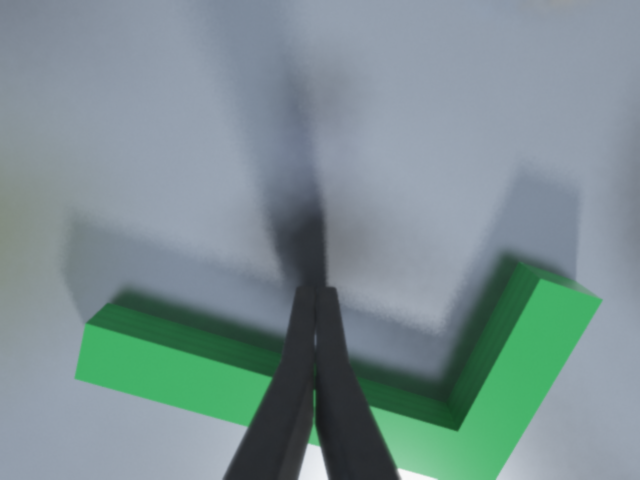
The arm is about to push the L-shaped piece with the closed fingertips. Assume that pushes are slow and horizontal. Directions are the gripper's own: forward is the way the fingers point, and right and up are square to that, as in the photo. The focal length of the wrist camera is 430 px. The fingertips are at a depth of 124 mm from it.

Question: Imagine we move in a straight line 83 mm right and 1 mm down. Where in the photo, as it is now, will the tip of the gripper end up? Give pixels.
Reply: (600, 324)

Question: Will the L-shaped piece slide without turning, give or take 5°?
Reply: No.
